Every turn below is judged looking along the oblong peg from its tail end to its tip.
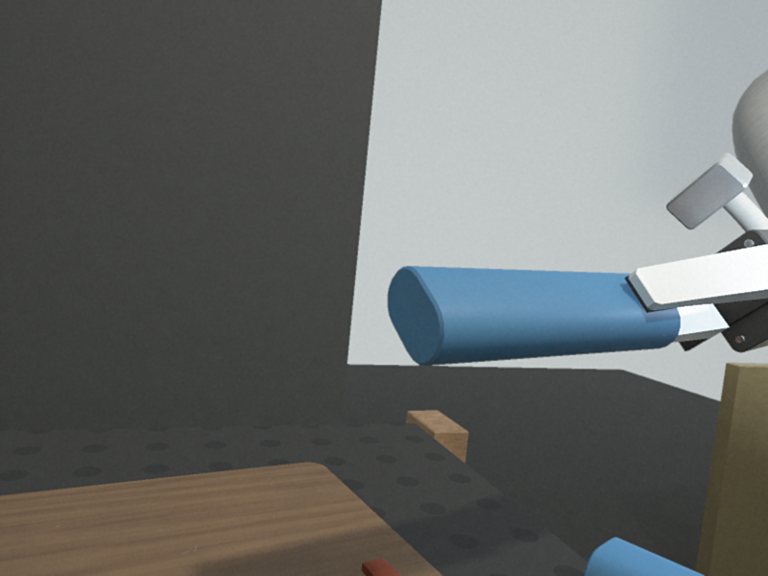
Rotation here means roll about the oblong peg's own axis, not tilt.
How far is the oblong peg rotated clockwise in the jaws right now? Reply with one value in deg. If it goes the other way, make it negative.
13
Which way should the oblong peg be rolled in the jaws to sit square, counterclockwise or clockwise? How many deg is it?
13 degrees counterclockwise
